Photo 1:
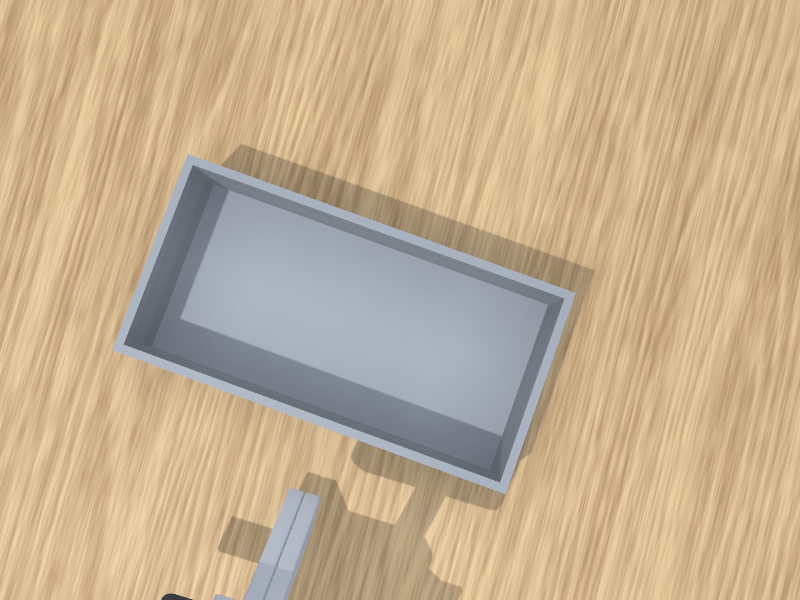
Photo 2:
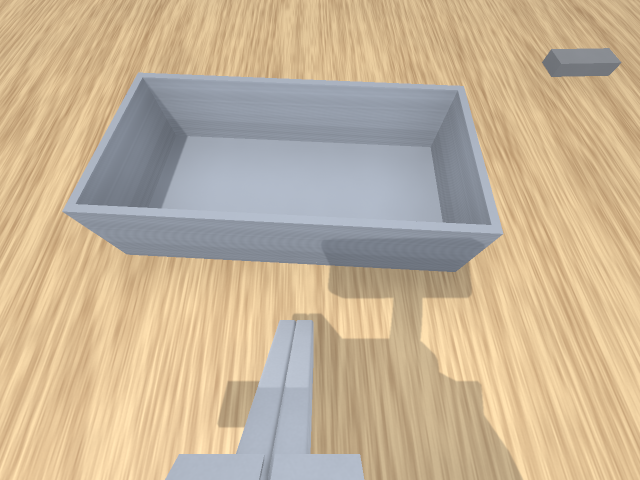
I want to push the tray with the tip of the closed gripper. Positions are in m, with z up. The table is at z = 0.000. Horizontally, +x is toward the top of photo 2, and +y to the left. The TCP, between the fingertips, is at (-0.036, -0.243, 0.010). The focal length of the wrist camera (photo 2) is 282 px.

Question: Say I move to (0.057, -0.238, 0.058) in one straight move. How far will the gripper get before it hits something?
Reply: About 0.039 m

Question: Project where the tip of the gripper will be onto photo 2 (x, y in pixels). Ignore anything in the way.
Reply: (285, 118)
